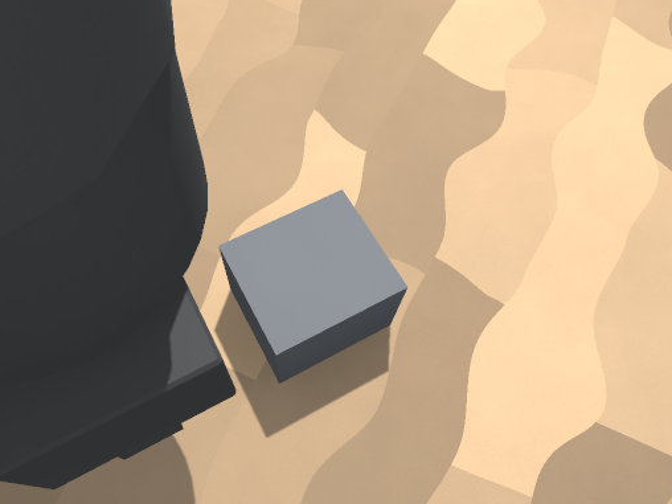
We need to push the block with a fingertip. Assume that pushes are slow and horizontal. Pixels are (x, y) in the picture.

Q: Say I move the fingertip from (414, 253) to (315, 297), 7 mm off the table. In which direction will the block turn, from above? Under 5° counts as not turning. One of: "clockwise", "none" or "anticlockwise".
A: none
